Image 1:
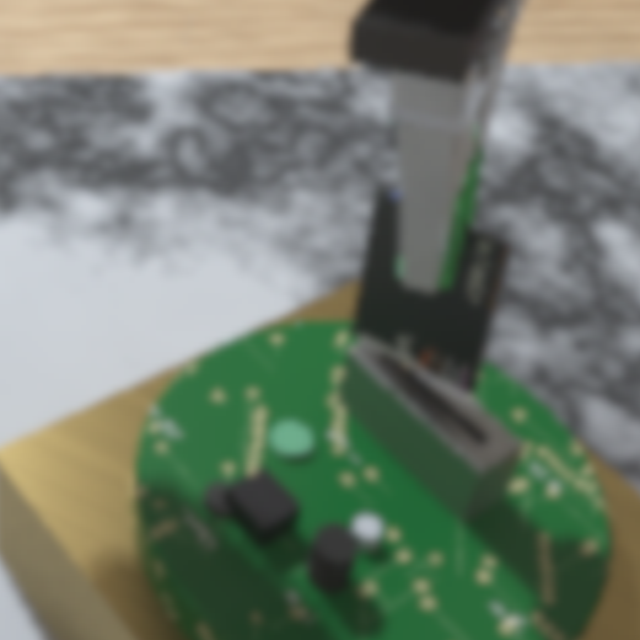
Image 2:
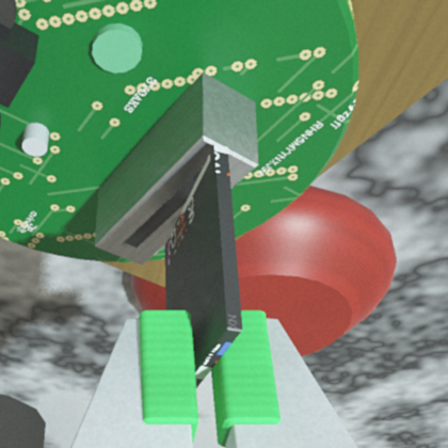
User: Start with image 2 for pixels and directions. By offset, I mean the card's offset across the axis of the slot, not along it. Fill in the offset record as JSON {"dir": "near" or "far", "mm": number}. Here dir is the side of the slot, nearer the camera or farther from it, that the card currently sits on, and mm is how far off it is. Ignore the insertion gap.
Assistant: {"dir": "near", "mm": 5.0}

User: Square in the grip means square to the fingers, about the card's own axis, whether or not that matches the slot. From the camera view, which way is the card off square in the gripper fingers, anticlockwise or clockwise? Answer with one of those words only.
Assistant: clockwise

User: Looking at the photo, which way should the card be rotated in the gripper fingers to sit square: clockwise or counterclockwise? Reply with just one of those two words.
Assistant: counterclockwise

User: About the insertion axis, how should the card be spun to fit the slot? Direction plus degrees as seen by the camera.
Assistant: CW 17°

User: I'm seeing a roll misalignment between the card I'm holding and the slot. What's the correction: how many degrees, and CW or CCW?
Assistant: 17° CW

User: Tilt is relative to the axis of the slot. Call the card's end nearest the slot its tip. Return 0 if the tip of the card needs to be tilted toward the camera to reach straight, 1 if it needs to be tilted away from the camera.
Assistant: 0

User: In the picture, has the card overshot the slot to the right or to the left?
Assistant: It has overshot to the right.

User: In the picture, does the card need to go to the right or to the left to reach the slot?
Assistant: It needs to go to the left.

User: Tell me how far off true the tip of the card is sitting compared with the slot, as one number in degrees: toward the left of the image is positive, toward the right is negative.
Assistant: 2°

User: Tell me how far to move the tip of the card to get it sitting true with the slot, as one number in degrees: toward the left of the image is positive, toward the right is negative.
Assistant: -2°
